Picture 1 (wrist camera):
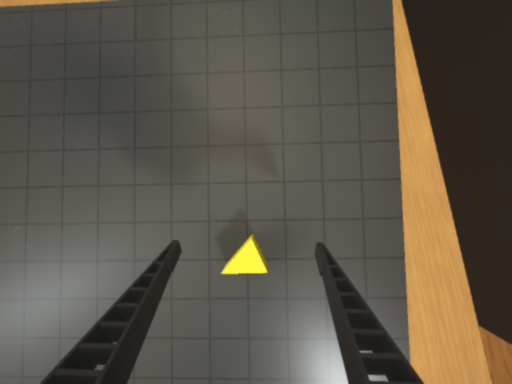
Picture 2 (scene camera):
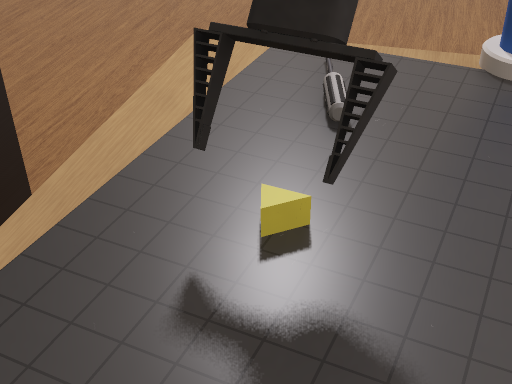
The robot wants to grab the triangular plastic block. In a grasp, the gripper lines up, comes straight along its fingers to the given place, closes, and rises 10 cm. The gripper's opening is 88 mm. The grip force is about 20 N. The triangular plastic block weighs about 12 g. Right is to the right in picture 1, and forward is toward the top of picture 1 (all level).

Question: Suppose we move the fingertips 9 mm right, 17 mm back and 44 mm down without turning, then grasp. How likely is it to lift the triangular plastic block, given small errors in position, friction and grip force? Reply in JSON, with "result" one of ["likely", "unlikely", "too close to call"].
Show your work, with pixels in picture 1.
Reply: Open fingertips: (210, 254) and (312, 255)
Their height above the table: 15 mm
Way in: clear.
The fingers overlap it by 15 mm from their tips.
Width at the pads: 32 mm
Once gripped, the pads press on it about 15° from head-on.
Weight: about 12 g
Center of mass: (247, 257)
The pads can hold that.
Answer: {"result": "likely"}

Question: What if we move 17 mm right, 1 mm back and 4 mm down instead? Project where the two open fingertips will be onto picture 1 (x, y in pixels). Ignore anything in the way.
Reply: (208, 245) and (340, 247)

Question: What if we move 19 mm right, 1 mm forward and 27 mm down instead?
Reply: (217, 236) and (330, 238)
